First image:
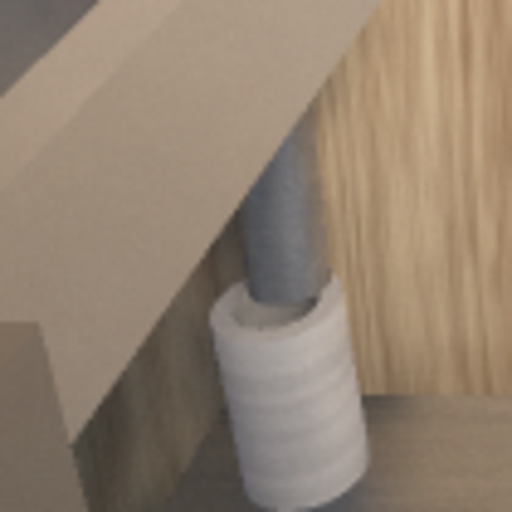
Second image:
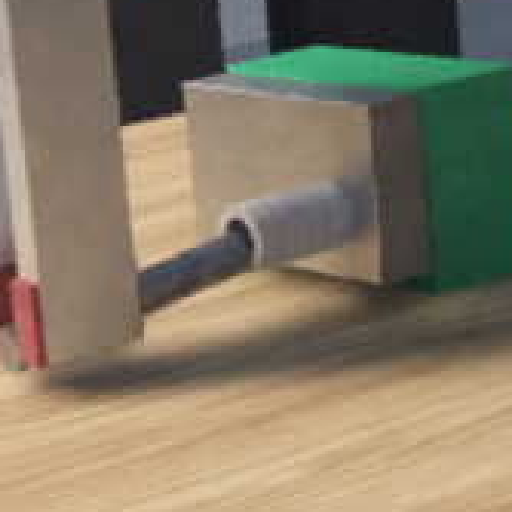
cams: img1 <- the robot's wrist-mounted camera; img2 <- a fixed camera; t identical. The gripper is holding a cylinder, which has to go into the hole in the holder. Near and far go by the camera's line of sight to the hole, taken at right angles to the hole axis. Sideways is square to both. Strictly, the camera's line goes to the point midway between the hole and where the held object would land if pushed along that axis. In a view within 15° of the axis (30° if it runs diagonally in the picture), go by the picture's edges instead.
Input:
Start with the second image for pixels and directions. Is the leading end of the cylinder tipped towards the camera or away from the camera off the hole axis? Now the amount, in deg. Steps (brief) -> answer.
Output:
If it were straight, the cylinder would be seen about 54° from end-on
It's seen about 57° from end-on
Its tail end leans 57 - 54 = 3° away from the camera, so its leading end points towards the camera
Answer: towards, 3 deg
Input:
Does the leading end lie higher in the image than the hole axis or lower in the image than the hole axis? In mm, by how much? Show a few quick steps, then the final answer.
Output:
Leading end at (235, 252), hole at (239, 240)
Gap along the axis ≈ 0.7 mm
Pushed straight in, it lands at (238, 252)
Its miss has a component of 11.2 px down in the image
Scale that way ≈ 5.07 px/mm
Offset = 11.2 / 5.07 = 2.2 mm
Answer: lower, 2.2 mm
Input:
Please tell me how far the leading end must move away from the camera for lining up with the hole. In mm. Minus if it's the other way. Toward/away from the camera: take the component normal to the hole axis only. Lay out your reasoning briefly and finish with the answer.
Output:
The second image: leading end at (235, 252), hole at (239, 240)
The first image: leading end at (289, 284), hole at (276, 303)
Let g be the gap along the axis, d the offset away from the second image's camera, and s the offset downward in the second image
s ≈ 2.2 mm
In the second image it looks 1.3 mm out along the axis: 0.81 g + 0.58 d = 1.3
In the first image it looks 1.7 mm across the axis (right is positive): 0.98 d + 0.18 s = 1.7
Solving: g = 0.7 mm, d = 1.3 mm
Answer: -1.3
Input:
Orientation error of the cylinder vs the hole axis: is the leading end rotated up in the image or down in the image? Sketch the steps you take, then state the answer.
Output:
Leading end at (235, 252)
50 mm back along its center line: (30, 341)
If it were straight, that would be at (26, 310)
The difference has a component of 31.0 px down in the image
At about 5.35 px/mm, that's 31.0 / 5.35 = 5.8 mm
Its tail end leans asin(5.8 / 50) = 7° that way, so its leading end points up in the image
Answer: up
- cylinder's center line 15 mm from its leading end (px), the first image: (276, 163)
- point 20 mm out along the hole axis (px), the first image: (247, 150)
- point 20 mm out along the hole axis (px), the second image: (158, 262)
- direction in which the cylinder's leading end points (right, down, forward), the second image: [0.79, -0.32, 0.52]
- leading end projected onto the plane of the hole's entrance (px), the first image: (290, 289)
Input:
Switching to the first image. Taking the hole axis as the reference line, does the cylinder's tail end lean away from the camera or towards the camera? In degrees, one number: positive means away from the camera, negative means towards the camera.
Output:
6
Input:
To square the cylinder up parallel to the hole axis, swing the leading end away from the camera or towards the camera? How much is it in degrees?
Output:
away, 6 deg
